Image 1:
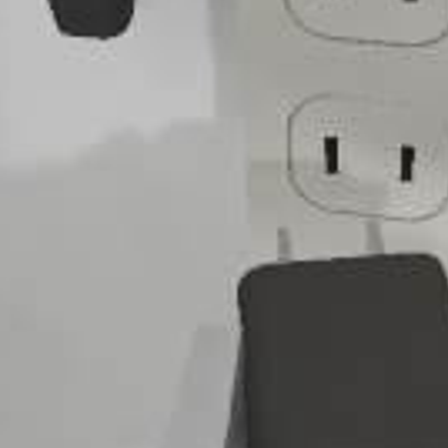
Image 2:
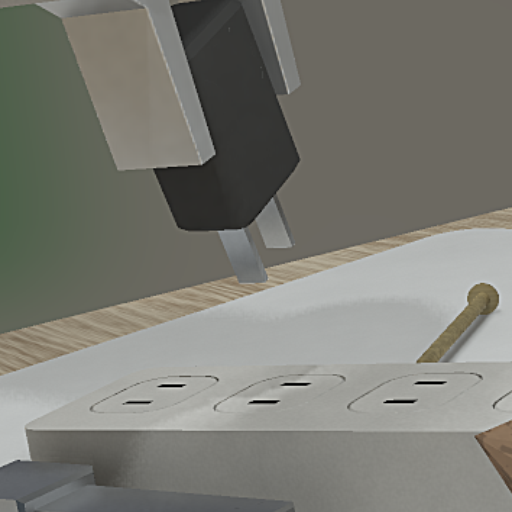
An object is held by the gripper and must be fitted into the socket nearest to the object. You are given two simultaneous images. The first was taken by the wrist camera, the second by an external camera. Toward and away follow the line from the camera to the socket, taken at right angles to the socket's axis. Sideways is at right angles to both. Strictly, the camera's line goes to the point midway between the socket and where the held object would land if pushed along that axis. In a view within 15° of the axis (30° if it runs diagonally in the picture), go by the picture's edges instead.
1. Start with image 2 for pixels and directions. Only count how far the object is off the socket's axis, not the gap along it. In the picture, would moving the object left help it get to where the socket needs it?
Yes
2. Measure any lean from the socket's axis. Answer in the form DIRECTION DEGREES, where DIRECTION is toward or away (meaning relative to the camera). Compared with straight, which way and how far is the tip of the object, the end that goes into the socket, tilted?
away 18
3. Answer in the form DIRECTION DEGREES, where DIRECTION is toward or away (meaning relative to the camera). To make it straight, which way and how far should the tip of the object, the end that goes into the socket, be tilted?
toward 18
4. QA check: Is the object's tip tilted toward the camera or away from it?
The tip is tilted 18° away from the camera.
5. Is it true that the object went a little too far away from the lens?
No
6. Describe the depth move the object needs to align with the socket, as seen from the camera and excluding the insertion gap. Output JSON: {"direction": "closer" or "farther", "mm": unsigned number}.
{"direction": "farther", "mm": 1}
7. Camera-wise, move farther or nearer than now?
Farther
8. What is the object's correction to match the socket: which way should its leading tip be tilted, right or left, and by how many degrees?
Left, 11 degrees
